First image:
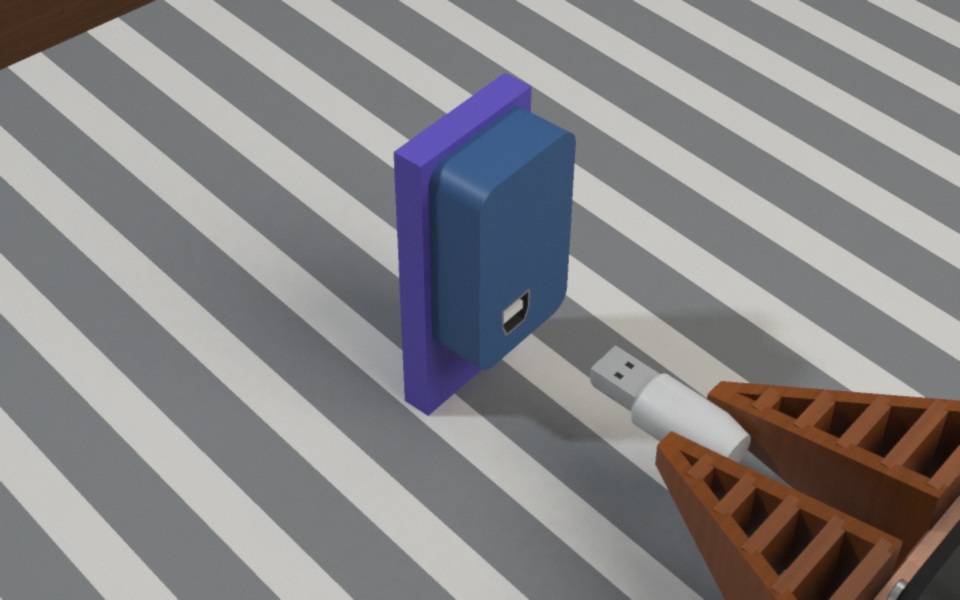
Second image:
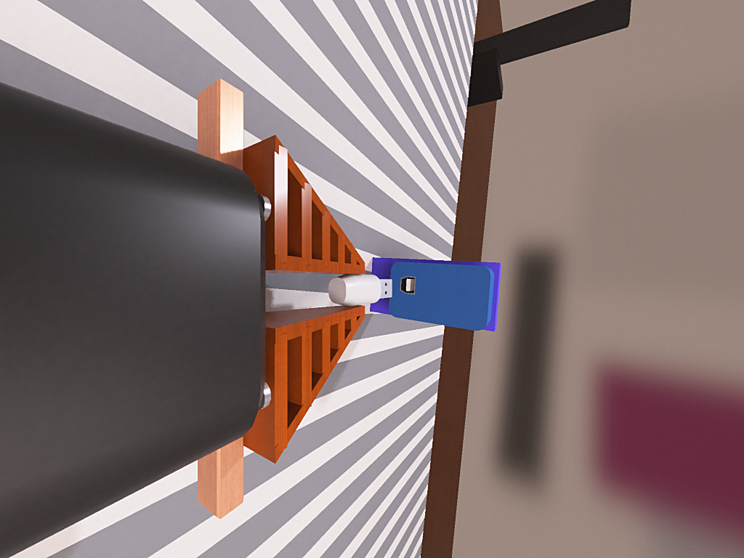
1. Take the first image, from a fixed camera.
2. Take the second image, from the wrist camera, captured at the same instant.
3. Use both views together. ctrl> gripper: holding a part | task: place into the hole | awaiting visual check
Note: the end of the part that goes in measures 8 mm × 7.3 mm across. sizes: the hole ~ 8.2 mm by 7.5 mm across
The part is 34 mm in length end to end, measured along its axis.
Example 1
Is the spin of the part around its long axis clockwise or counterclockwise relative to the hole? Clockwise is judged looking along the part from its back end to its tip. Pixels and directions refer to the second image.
Counterclockwise

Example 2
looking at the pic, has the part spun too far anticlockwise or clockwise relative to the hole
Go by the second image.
anticlockwise

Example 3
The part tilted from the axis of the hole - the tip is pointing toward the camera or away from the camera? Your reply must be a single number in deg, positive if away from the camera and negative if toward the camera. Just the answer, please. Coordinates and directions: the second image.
-1

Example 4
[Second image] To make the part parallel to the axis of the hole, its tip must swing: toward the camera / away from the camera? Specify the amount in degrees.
Away, 1°

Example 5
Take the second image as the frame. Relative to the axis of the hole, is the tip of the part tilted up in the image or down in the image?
Down

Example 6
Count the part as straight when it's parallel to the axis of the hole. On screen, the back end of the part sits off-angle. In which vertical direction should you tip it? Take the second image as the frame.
Down

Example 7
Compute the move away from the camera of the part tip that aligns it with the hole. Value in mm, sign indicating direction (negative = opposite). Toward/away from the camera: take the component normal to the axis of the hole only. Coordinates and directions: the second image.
-1.3

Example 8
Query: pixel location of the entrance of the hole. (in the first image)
(515, 313)

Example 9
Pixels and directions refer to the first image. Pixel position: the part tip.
(601, 367)

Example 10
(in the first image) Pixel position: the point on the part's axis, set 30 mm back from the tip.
(720, 444)

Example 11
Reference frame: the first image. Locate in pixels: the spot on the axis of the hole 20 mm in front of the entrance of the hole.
(590, 358)

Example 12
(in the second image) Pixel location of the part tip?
(385, 288)

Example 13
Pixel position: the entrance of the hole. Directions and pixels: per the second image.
(407, 285)

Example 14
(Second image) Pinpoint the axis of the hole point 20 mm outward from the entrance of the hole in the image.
(390, 287)

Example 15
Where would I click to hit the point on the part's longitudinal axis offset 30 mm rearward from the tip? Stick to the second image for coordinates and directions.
(344, 290)

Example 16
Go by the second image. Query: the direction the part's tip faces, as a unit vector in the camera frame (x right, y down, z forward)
[0.54, 0.00, 0.84]

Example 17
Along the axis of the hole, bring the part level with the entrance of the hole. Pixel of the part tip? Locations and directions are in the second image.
(405, 285)

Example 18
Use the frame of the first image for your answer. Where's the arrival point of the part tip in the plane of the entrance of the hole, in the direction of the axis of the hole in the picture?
(516, 317)

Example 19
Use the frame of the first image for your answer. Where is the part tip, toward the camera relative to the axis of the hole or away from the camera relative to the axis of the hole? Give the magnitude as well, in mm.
Away, 1.2 mm

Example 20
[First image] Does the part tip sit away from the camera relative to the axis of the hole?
Yes

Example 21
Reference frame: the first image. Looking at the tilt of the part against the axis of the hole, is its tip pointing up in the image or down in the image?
Up

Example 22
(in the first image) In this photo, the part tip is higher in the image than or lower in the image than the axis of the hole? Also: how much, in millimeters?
Lower, 0.5 mm
